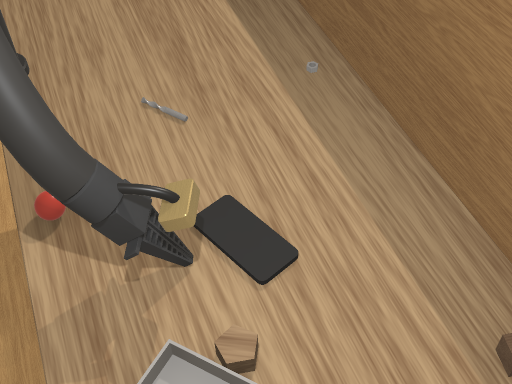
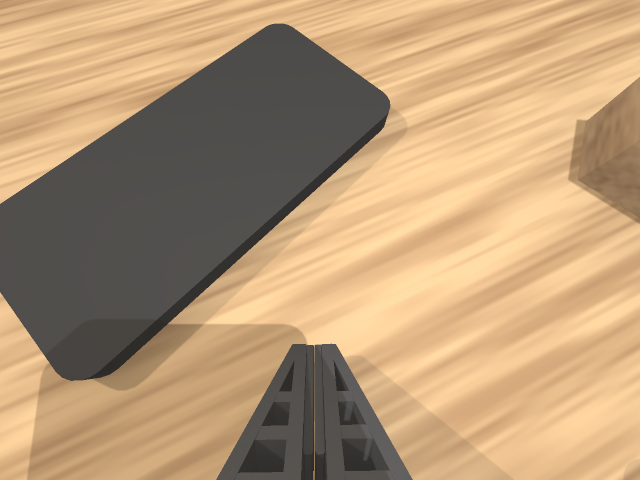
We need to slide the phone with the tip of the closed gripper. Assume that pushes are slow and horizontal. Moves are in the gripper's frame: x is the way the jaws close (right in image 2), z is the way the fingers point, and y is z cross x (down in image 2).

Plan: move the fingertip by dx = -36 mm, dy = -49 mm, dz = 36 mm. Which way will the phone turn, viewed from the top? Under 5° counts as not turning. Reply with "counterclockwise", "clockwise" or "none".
none

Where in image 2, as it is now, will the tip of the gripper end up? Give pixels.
[221, 193]
